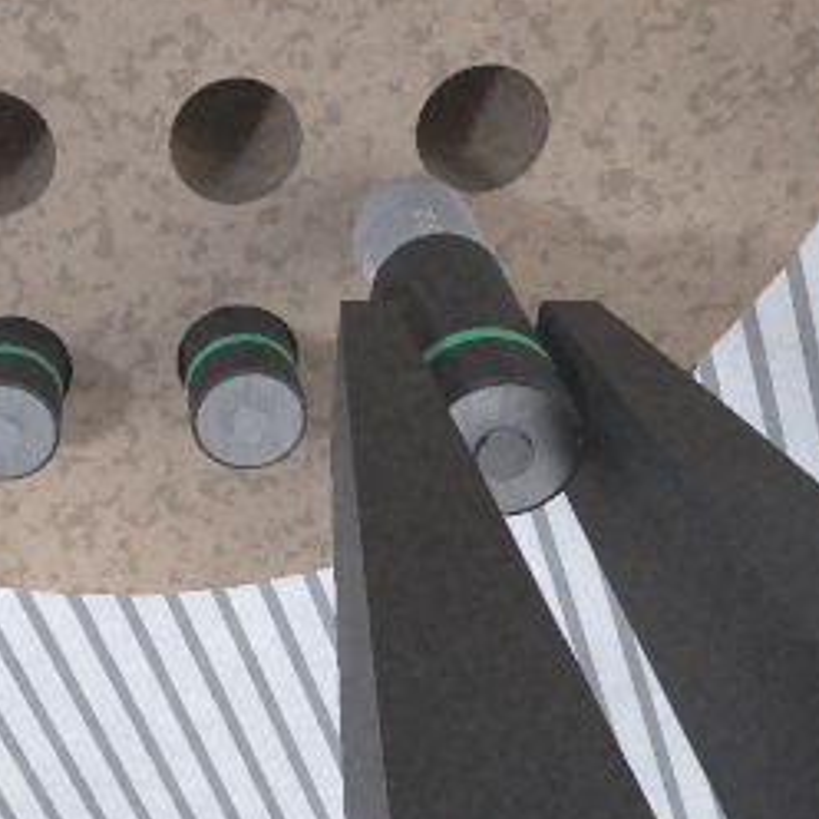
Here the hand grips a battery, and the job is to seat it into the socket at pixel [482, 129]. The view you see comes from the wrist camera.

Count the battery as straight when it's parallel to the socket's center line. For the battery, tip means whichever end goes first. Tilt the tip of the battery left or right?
Left

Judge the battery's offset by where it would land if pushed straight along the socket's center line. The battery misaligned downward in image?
Yes

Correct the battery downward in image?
No

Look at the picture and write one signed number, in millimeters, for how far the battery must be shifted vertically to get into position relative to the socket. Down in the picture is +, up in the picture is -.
-13.4 mm

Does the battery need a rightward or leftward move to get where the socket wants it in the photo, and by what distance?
Rightward, 11.7 mm

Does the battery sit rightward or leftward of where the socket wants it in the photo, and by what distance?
Leftward, 11.7 mm

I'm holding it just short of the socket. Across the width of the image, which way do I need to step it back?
To the right.
